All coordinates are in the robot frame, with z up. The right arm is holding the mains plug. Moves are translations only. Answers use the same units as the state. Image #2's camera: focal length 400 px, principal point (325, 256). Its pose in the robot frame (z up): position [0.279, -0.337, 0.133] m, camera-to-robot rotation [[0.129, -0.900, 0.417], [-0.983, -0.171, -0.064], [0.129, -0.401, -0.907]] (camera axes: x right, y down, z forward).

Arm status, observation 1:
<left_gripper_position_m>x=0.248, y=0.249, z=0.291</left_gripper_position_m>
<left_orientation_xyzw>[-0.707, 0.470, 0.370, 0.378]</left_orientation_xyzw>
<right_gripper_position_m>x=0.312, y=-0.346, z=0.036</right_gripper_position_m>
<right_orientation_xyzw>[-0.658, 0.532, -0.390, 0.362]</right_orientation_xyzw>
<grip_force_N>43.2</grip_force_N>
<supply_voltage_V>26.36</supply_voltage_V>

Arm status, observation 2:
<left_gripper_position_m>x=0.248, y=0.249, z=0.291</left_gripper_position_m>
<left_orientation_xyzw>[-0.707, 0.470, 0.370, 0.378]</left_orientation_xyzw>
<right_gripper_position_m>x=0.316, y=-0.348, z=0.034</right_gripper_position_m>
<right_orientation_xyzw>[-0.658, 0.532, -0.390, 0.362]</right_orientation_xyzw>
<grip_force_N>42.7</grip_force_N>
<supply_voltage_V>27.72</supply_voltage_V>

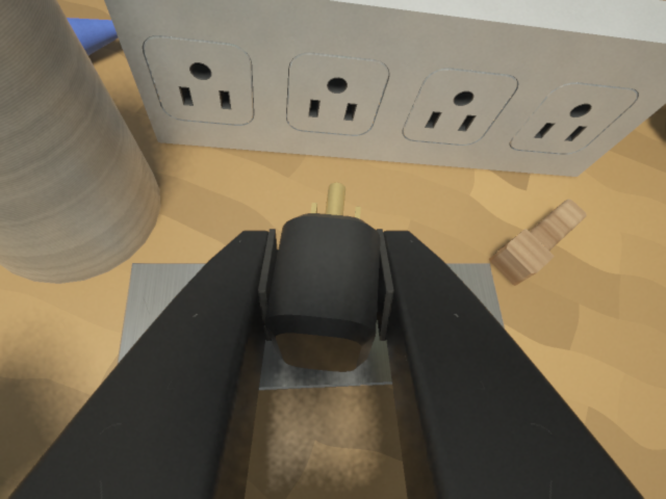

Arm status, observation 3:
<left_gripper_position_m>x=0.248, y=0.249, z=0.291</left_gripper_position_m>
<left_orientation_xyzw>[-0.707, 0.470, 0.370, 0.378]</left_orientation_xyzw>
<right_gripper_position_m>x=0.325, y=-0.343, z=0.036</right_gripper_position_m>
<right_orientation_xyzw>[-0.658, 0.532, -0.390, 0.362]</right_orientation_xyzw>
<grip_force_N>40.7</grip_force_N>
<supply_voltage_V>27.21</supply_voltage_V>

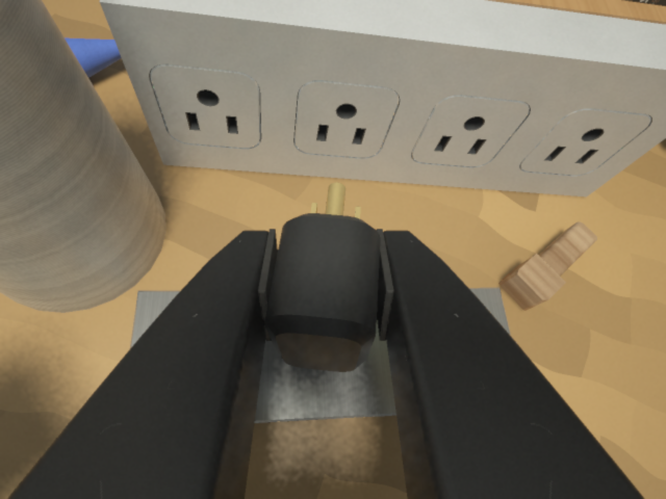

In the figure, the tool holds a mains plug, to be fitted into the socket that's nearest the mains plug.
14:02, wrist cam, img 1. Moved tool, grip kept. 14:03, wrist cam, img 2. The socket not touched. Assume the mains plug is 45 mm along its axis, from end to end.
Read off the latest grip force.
40.7 N
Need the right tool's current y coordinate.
-0.343
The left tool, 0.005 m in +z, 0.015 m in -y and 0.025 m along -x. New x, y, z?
x=0.223, y=0.234, z=0.296
